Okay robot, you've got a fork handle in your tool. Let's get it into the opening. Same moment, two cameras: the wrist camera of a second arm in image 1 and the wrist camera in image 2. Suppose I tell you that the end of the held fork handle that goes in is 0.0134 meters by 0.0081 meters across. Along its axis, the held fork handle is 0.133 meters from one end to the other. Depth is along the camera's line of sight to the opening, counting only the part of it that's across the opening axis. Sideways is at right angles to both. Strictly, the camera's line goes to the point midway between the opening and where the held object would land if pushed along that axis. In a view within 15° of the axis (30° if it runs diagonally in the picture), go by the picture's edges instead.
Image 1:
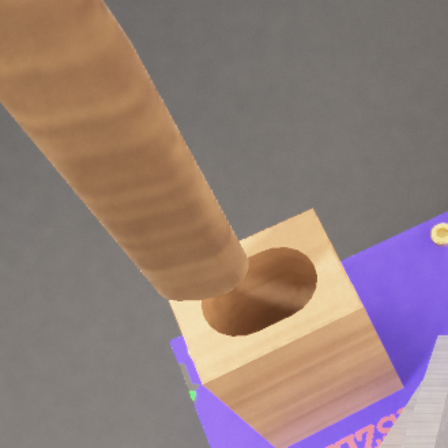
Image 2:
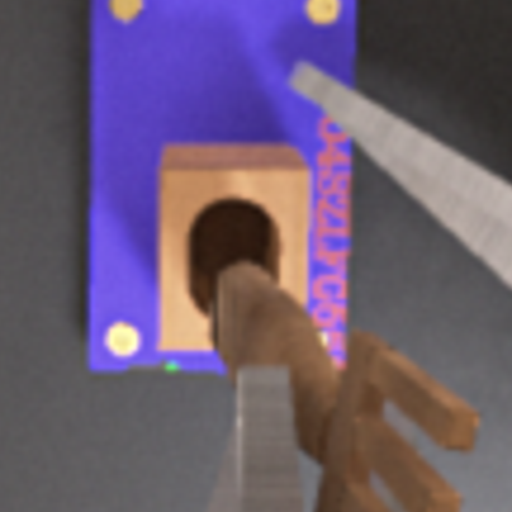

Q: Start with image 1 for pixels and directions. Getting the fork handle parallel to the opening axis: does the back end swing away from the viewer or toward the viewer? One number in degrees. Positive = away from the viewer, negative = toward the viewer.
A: 4
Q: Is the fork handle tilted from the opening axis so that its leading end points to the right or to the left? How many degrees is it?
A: 3° left
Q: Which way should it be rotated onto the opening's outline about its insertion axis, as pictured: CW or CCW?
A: CCW
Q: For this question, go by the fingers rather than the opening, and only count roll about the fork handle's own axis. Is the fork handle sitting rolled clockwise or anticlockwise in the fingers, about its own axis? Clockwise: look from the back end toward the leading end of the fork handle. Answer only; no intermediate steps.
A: Clockwise
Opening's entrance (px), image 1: (259, 290)
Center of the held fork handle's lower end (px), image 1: (209, 283)
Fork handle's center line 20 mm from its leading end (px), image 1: (162, 213)
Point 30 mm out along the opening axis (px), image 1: (179, 182)
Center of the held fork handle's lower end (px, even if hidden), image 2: (237, 307)
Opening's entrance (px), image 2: (233, 261)
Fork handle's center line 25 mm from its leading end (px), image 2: (255, 330)
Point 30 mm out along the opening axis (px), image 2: (239, 299)
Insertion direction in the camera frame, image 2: [0.01, -0.19, 0.98]
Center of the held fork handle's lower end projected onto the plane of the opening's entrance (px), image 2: (236, 297)
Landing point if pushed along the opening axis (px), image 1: (229, 307)
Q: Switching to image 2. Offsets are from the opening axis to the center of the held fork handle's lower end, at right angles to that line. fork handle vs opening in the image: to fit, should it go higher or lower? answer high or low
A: high
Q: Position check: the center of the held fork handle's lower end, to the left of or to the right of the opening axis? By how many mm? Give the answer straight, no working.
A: 0 mm
